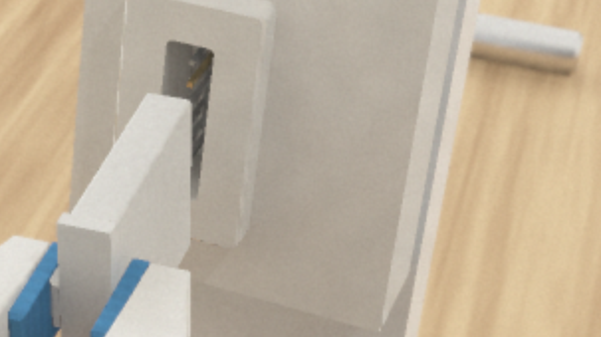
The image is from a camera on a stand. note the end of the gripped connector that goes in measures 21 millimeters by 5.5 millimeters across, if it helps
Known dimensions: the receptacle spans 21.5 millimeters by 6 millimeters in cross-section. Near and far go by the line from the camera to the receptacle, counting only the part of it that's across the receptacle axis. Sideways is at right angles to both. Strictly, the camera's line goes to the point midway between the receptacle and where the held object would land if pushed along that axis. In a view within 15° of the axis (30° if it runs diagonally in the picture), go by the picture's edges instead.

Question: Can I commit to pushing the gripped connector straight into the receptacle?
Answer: No. Tilt the gripped connector's tail end 4° to the left and 3° nearer to the camera, pivoting on its leading end. Roll it 4° clockwise, as seen from its tail end. Shift the gripped connector 2 mm to the left. Then push it straight in.
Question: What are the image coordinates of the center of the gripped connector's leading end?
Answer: (169, 169)
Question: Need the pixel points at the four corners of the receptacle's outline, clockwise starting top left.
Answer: (166, 38), (214, 50), (197, 202), (151, 190)
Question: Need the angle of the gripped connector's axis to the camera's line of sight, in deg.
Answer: 38°
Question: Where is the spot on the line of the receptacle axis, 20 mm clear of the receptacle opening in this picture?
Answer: (124, 197)
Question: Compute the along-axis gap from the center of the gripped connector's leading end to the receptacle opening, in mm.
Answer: 9 mm
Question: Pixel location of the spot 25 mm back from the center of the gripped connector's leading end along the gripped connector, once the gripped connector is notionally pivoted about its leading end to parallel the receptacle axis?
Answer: (91, 274)
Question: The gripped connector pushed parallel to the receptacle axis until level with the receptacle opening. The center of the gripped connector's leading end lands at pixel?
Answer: (195, 135)
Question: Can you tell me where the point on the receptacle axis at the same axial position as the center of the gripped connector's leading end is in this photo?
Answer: (155, 156)
